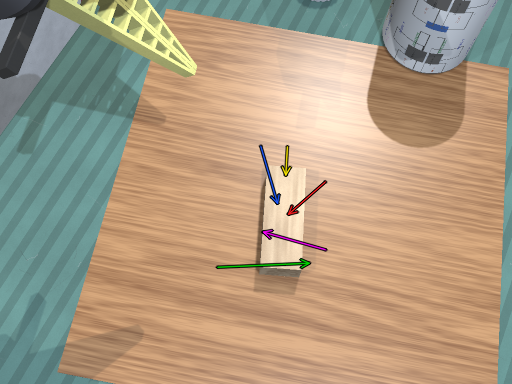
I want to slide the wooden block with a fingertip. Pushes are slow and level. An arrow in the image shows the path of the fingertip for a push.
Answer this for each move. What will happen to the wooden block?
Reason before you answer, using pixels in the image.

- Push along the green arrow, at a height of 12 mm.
Center of mass: (282, 220)
Path: (217, 267) to (309, 263)
Looking along the push, its line passes 34 mm right of the center of mass.
Pushing on the right turns it counterclockwise.
Answer: It slides, and turns counterclockwise by about 40° (seen from above).
